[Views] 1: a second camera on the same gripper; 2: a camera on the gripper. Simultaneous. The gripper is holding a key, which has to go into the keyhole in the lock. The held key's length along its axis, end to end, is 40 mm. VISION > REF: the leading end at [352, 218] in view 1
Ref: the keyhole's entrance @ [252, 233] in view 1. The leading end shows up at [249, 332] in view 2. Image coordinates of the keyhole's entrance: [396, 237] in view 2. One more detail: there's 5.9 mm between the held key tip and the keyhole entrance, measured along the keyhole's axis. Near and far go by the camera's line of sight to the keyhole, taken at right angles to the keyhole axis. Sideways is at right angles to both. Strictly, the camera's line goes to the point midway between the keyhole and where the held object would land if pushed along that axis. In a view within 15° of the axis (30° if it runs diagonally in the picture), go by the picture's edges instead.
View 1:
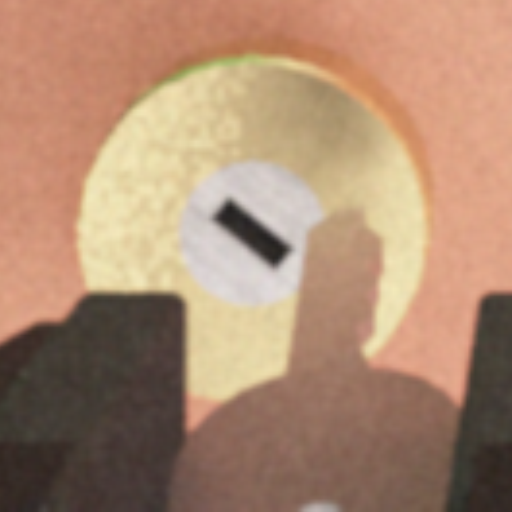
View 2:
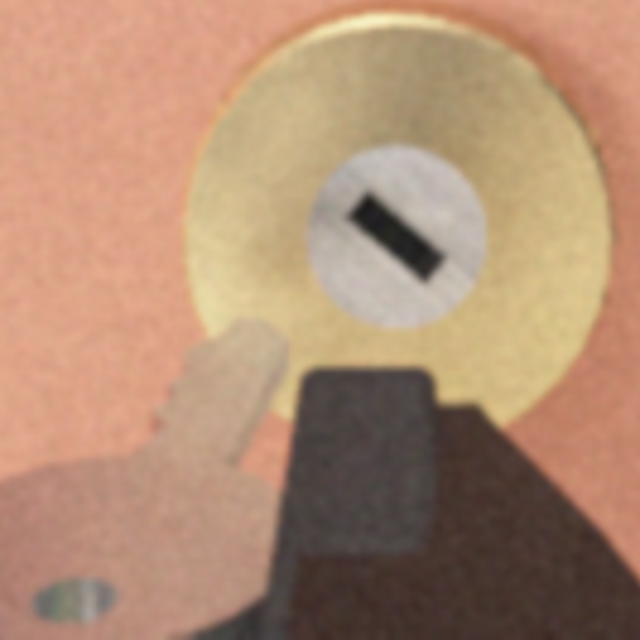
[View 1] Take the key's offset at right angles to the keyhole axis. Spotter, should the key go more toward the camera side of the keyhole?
No
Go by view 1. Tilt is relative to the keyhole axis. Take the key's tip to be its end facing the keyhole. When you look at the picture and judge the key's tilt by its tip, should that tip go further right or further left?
The tip should go further right.
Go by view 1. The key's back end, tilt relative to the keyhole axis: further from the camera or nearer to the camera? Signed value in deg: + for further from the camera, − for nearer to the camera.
2
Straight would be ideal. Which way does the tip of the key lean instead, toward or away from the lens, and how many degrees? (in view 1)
Toward the lens, 2°
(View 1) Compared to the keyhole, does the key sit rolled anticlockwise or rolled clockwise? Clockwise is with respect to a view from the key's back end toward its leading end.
Anticlockwise
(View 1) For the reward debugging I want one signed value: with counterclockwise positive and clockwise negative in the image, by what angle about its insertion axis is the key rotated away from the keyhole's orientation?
39°
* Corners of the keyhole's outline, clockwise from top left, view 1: [228, 195], [294, 248], [276, 271], [209, 218]
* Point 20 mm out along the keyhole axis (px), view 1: [191, 365]
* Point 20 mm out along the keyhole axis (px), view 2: [379, 376]
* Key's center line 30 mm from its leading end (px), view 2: [112, 566]
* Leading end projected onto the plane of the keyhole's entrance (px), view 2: [260, 293]
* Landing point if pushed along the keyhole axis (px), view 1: [362, 186]
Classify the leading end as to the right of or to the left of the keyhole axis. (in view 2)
Left
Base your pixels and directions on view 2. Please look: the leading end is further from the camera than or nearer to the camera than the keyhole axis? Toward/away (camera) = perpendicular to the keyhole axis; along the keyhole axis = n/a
Further
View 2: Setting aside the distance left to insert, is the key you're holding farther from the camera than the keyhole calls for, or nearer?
Farther
